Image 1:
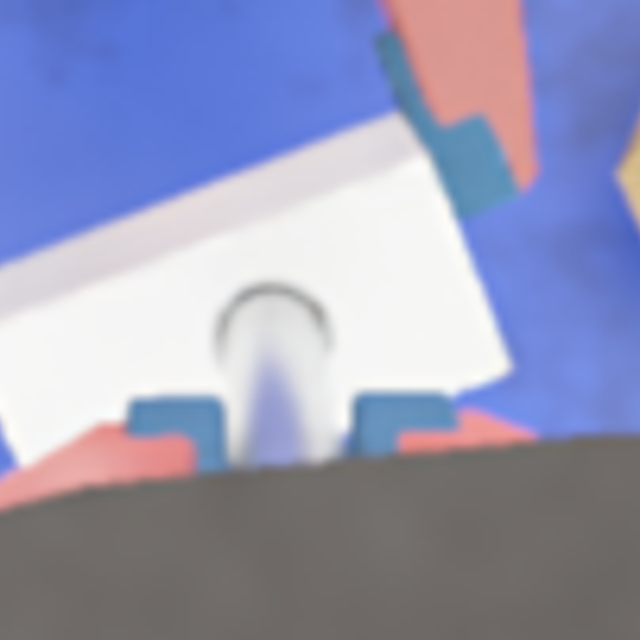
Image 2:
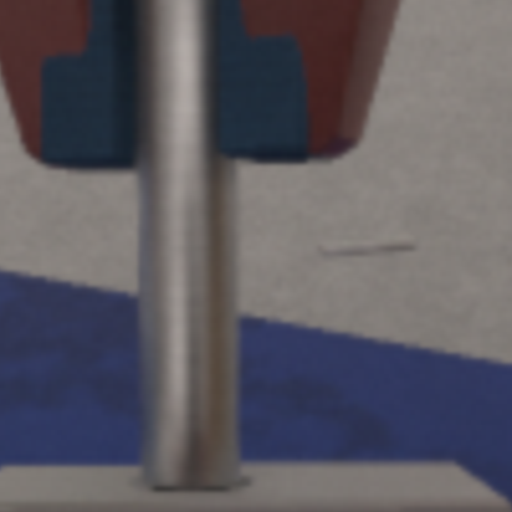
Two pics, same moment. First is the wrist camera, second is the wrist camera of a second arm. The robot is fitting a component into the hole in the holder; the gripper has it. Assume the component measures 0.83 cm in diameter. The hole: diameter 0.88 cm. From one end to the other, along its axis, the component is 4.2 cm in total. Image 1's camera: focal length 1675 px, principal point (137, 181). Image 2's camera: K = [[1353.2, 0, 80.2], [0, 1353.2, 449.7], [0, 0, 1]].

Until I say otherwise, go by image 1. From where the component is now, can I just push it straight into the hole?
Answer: Yes. It's lined up and straight, so push it straight in.
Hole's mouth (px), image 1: (272, 338)
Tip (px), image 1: (272, 339)
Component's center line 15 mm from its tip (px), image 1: (280, 402)
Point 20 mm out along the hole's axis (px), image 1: (283, 425)
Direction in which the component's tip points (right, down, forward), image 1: [0.04, -0.22, 0.97]
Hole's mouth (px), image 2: (189, 481)
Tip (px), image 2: (189, 479)
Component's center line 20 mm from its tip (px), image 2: (187, 239)
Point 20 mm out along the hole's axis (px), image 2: (188, 240)
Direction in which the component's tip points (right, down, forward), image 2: [0.02, 0.99, 0.13]
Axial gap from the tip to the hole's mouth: 0.2 mm
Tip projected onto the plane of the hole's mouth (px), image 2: (189, 481)
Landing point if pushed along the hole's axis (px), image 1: (272, 338)
